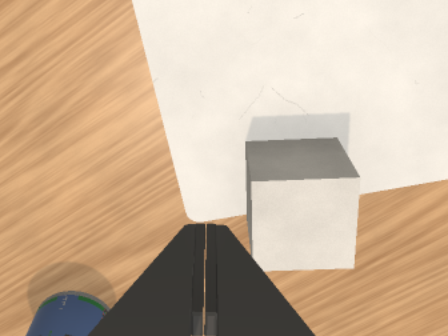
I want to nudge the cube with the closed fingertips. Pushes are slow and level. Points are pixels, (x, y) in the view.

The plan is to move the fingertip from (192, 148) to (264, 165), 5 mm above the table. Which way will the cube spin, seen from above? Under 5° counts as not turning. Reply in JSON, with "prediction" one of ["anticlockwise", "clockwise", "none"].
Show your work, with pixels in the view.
In the view, it goes mostly right.
The center of mass is at (296, 201). Projected to the push's height, it's at (291, 183).
The push's line passes above the center of mass.
Pushing right, above the center of mass, turns it clockwise.
Answer: {"prediction": "clockwise"}
